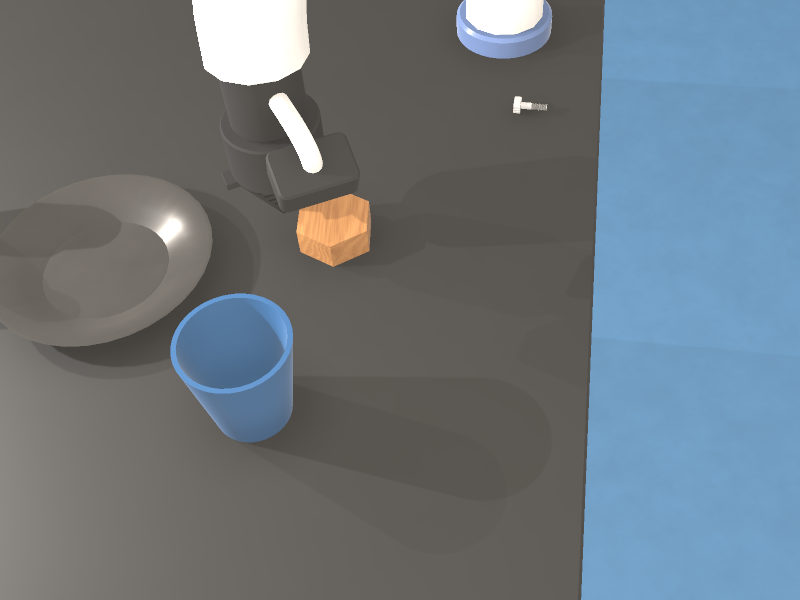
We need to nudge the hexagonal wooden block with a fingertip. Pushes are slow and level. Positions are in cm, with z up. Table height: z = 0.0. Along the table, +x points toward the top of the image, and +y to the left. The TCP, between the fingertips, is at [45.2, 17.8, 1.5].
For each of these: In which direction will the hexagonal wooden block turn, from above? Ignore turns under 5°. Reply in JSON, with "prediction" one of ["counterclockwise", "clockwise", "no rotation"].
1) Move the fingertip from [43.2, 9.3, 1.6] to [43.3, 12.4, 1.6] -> {"prediction": "no rotation"}
